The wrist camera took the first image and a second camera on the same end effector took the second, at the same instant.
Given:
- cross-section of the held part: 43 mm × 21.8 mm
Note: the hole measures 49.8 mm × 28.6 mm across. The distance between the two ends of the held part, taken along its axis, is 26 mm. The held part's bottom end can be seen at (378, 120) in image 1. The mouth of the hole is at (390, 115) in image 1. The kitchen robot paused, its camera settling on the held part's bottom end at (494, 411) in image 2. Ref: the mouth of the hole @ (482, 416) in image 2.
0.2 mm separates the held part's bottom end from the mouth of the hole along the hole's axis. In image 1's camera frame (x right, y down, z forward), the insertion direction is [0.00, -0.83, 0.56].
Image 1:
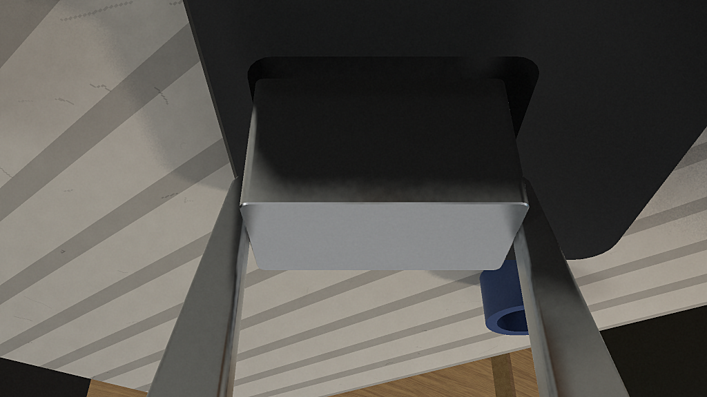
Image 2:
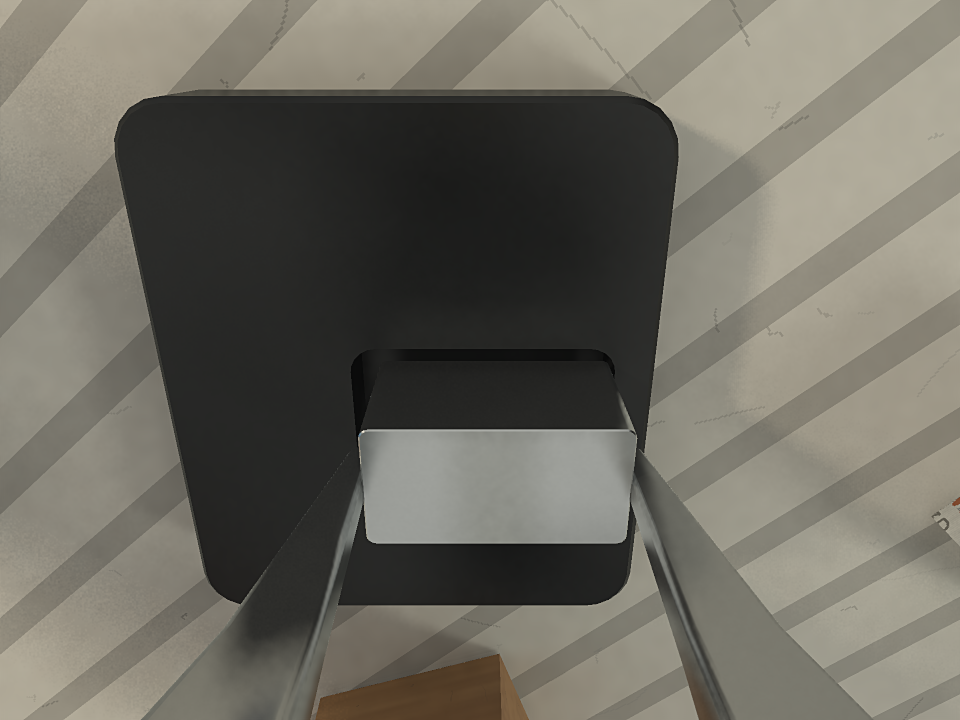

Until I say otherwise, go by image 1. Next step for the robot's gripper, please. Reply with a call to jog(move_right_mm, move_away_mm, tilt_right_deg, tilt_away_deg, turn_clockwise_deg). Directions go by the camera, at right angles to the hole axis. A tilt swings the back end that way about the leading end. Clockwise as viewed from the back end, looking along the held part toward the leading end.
jog(2.3, -1.0, 0, 0, 0)
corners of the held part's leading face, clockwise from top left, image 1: (254, 77), (506, 77), (482, 156), (269, 156)
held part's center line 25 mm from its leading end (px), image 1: (381, 236)
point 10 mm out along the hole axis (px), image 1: (392, 158)
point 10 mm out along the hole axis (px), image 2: (482, 443)
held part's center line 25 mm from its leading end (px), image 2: (497, 487)
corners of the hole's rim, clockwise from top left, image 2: (348, 349), (617, 349), (605, 478), (359, 478)
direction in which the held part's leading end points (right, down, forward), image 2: [0.00, -0.42, 0.91]
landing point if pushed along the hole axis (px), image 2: (494, 411)
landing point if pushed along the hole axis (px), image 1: (378, 119)
